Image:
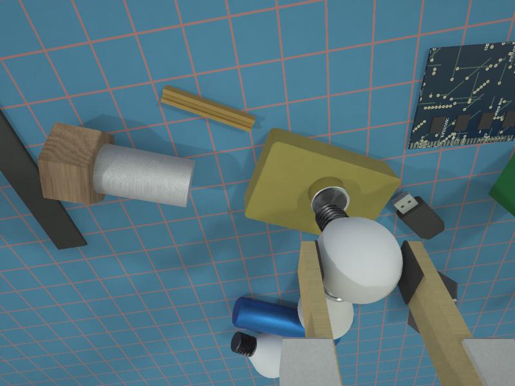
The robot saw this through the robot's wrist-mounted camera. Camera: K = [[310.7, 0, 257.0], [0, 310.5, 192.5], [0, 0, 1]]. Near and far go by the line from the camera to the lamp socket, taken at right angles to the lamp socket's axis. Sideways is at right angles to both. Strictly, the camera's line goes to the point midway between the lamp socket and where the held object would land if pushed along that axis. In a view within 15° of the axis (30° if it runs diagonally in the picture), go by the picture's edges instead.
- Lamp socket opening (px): (330, 203)
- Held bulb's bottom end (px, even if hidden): (329, 215)
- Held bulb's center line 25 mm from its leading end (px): (345, 240)
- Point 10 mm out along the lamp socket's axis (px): (335, 214)
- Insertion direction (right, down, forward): [-0.04, -0.56, 0.83]
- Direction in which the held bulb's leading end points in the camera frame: [-0.11, -0.45, 0.89]
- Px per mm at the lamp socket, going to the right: 1.8
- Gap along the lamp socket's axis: 0.27 cm
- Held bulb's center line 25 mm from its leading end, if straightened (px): (340, 246)
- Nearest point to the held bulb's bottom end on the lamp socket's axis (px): (331, 206)
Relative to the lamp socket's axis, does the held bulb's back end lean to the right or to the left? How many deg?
6° right
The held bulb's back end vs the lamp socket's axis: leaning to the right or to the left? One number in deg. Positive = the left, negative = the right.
-6
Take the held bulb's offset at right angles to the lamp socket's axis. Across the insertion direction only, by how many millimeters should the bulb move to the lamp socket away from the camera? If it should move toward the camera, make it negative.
-5.4 mm
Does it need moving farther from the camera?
No.
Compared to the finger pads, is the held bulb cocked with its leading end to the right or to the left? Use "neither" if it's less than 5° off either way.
Left
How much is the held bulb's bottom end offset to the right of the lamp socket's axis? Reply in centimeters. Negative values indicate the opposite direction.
-0.32
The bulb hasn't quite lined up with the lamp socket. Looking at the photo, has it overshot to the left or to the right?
It has overshot to the left.
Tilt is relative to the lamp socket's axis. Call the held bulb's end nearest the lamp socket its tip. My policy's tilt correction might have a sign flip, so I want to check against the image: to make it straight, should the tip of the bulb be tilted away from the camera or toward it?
The tip should be tilted toward the camera.
